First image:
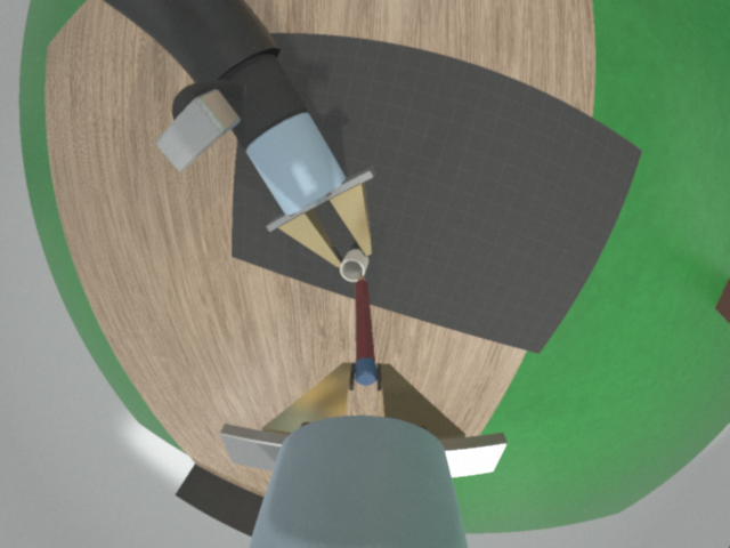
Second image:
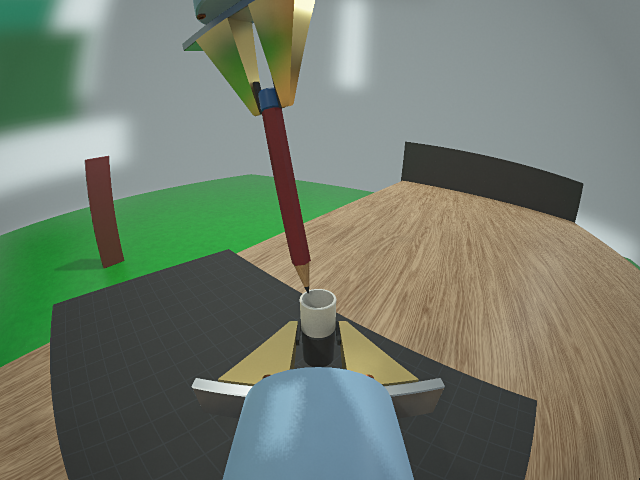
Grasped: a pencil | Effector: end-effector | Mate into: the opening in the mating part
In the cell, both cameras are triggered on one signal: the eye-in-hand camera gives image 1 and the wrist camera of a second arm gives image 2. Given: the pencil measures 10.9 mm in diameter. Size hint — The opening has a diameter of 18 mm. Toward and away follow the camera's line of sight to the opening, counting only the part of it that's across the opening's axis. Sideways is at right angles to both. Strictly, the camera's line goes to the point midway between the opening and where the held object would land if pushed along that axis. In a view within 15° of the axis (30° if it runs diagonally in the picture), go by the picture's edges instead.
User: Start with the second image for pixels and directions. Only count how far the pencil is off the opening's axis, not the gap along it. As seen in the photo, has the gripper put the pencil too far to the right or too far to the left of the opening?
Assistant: It has put it too far to the left.
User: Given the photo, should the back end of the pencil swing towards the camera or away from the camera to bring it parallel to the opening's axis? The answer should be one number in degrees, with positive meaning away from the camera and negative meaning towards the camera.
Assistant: -6
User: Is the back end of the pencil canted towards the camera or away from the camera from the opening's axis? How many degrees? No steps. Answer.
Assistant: away, 6 degrees
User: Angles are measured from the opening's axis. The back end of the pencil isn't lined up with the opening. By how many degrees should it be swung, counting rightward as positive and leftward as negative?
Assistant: +10°
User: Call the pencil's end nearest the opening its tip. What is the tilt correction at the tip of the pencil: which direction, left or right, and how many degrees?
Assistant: Left, 10°
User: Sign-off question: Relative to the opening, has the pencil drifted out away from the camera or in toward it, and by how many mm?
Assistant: Out away from the camera, 5.3 mm
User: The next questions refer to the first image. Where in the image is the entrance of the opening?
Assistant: (352, 270)
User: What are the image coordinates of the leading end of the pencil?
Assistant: (360, 273)
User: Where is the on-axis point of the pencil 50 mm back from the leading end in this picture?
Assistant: (362, 307)
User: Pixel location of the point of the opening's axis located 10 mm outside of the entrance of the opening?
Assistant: (349, 276)
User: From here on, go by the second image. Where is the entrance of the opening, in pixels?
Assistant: (318, 298)
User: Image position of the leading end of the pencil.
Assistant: (308, 293)
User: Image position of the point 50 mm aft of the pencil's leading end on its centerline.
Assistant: (290, 209)
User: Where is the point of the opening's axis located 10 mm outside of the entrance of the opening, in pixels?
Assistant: (317, 283)
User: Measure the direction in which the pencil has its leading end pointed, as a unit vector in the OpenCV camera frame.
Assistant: [0.18, 0.95, 0.25]
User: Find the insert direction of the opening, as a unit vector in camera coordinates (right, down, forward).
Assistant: [0.01, 0.94, 0.34]
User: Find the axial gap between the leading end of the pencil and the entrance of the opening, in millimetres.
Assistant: 0.2 mm
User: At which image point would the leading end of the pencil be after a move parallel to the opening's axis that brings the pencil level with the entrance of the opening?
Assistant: (308, 293)
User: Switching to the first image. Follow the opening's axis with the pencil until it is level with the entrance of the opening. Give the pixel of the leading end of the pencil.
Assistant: (360, 273)
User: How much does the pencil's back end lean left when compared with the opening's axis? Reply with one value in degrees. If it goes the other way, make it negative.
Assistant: -10
